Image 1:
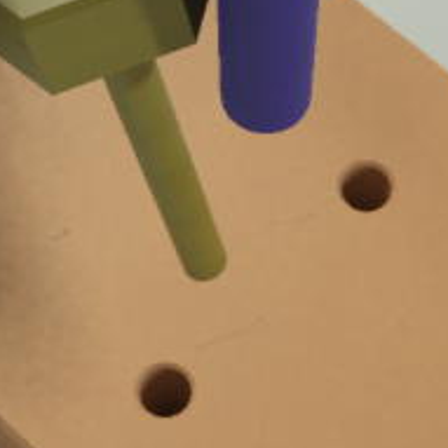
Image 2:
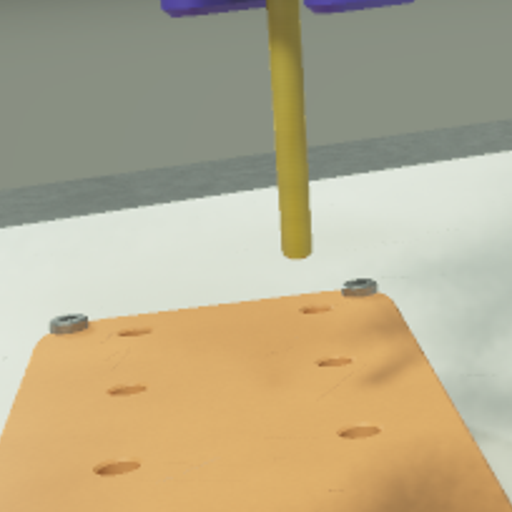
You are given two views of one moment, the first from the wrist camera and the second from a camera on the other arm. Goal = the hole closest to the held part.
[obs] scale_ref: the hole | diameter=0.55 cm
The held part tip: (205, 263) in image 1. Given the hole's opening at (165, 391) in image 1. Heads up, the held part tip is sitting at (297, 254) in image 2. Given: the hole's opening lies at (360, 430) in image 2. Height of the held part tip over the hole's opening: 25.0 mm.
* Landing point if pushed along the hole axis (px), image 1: (212, 361)

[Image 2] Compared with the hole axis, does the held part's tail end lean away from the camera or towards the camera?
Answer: Towards

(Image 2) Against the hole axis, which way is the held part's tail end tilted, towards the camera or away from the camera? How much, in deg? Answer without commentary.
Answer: 11° towards
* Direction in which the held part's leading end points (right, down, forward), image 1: [0.16, 0.37, 0.91]
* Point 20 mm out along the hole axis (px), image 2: (345, 288)

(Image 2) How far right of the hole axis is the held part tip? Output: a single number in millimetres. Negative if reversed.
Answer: -6

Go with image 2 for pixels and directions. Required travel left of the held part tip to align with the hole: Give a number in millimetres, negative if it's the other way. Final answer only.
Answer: -6
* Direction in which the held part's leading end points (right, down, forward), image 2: [-0.03, 0.91, 0.41]
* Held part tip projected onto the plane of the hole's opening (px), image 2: (317, 433)

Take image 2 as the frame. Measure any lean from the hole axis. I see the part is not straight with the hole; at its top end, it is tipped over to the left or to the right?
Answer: It is tipped to the right.
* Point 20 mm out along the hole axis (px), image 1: (153, 319)
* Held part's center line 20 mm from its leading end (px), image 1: (154, 133)

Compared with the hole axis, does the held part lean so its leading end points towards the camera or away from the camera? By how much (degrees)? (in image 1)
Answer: 7° towards

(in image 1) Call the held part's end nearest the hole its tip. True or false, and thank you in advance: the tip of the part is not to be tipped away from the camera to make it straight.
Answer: False
